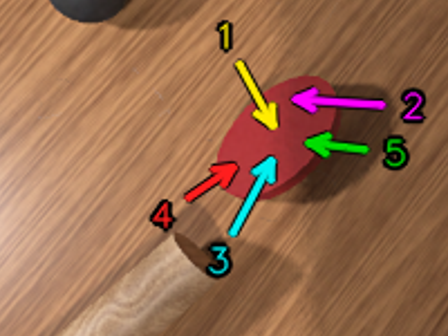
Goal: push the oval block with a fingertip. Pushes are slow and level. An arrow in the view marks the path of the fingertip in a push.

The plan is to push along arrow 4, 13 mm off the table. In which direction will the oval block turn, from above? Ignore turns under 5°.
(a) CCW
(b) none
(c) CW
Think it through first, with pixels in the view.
The push goes from (188, 197) to (233, 167).
In the view, it goes mostly right.
The center of mass is at (281, 138).
The push's line passes through the center of mass.
Pushing right, through the center of mass, slides it with almost no turn.
Answer: b
